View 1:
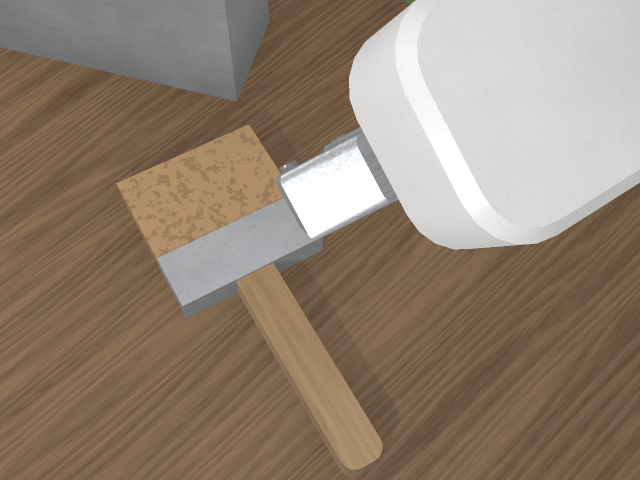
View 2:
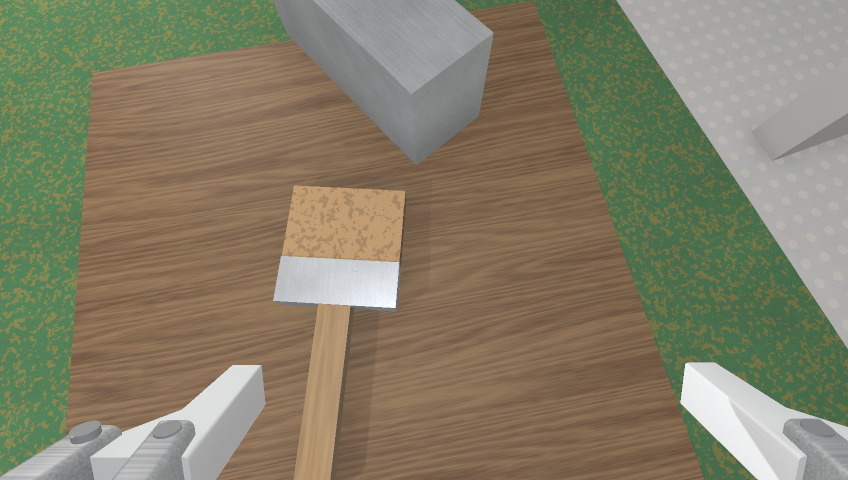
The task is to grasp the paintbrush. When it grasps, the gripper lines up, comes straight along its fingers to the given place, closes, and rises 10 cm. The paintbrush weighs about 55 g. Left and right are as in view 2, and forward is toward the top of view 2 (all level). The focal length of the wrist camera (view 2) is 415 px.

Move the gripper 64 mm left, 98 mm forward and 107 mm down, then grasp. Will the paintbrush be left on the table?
Yes

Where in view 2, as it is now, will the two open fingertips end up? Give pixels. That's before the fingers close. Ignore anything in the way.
(245, 201) and (428, 199)

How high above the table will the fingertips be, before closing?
24 mm

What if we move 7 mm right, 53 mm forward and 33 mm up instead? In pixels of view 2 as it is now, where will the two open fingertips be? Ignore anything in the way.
(267, 128) and (758, 122)

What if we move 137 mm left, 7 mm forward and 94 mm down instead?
(56, 366) and (275, 365)

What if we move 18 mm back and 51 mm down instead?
(312, 434) and (609, 434)
